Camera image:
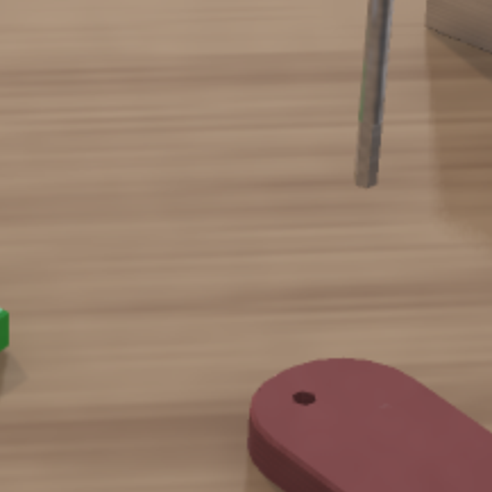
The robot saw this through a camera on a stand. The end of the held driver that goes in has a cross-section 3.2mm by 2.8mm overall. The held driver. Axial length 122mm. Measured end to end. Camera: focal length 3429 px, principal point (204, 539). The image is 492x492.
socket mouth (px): (304, 398)
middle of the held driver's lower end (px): (365, 182)
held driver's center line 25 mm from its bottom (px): (379, 17)
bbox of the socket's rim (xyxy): [292, 391, 316, 405]
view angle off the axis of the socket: 56°
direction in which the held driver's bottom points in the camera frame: [-0.04, 0.76, 0.65]
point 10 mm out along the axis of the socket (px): (308, 337)
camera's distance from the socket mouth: 47.1 cm
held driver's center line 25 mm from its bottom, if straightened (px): (379, 11)
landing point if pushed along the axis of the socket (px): (345, 412)
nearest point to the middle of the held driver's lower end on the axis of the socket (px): (321, 169)
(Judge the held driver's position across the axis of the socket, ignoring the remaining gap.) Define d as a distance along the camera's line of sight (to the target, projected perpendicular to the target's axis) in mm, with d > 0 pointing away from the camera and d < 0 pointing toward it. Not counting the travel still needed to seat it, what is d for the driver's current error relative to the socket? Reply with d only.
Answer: -2.6
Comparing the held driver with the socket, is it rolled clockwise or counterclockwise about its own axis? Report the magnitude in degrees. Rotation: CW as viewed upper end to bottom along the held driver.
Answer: Hard to tell from this view: somewhere between 18° clockwise and 22° counterclockwise. I'd look again from closer, or from another side.
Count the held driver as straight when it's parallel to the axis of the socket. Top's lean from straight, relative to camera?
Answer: 3° toward the camera.
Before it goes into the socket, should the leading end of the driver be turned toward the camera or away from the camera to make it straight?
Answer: toward
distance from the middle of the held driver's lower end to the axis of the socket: 6.4 mm
